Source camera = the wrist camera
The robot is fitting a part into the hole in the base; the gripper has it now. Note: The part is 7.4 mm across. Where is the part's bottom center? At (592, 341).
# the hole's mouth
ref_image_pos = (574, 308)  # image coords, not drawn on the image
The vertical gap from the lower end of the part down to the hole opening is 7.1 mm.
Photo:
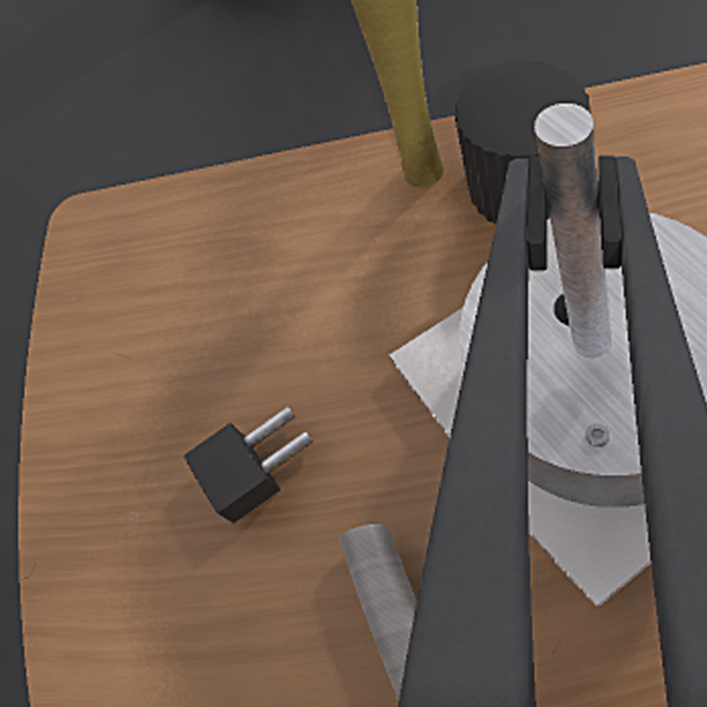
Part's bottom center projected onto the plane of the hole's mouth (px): (592, 356)
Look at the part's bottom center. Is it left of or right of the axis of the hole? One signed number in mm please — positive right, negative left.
3.3
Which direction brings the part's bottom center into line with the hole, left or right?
Left
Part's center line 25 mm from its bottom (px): (582, 273)
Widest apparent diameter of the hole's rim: 42 px
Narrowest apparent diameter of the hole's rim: 36 px
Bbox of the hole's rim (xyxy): [553, 290, 595, 326]
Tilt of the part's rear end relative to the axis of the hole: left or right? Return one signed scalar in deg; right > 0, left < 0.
-3
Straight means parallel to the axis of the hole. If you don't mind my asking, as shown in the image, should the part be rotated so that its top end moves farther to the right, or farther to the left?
Its top end should move 3° farther to the right.
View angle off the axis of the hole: 29°
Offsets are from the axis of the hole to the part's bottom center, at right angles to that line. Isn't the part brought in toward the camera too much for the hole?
Yes
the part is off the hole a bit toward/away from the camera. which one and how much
toward, 11.4 mm
